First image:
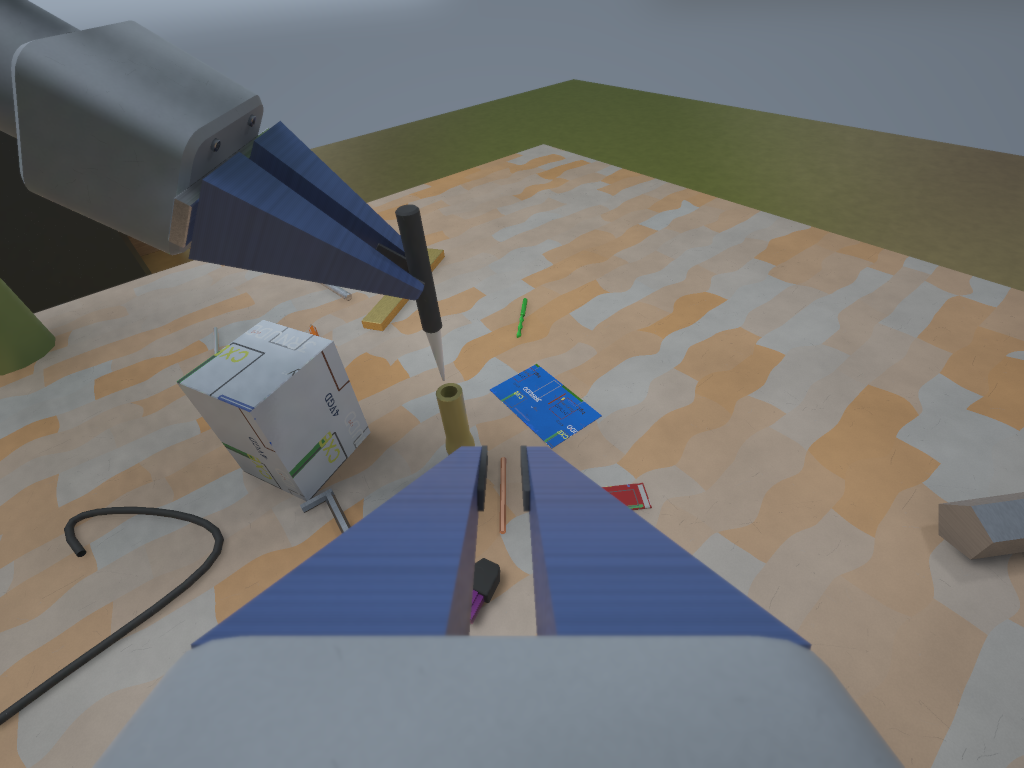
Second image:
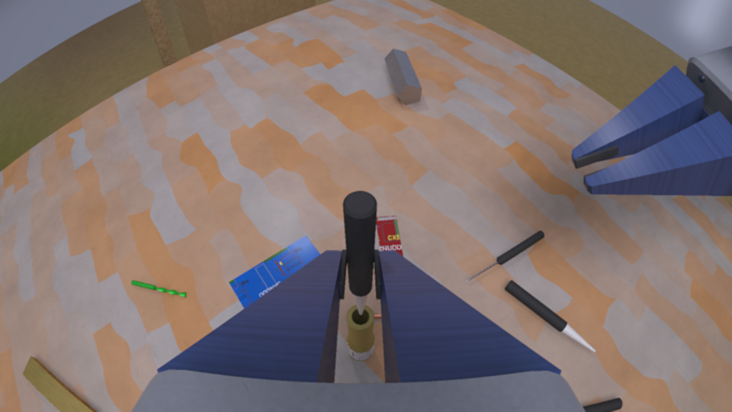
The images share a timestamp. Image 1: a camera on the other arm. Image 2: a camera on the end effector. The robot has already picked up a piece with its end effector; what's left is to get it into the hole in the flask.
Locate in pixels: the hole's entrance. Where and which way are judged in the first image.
x=448, y=391

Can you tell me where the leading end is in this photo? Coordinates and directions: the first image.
x=443, y=380

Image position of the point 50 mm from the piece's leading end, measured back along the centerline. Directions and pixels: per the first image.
x=429, y=312

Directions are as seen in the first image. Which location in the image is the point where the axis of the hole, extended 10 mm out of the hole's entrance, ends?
x=446, y=380

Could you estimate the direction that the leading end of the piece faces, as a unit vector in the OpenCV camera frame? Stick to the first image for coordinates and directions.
[0.07, 0.72, 0.69]

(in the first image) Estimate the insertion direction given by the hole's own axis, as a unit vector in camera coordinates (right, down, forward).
[0.07, 0.72, 0.69]

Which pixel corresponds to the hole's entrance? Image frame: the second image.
x=360, y=316

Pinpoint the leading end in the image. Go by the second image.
x=360, y=313

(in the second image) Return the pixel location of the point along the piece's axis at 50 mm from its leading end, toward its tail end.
x=360, y=277

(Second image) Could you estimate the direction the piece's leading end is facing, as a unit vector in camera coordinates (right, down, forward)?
[0.00, 0.60, 0.80]

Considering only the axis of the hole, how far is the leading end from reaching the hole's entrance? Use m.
0.0104 m

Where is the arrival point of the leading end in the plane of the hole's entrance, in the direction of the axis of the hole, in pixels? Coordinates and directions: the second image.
x=360, y=319

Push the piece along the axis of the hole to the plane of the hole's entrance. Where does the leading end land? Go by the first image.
x=446, y=392

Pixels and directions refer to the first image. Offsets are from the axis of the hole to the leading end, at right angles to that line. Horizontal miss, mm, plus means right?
-1.6 mm
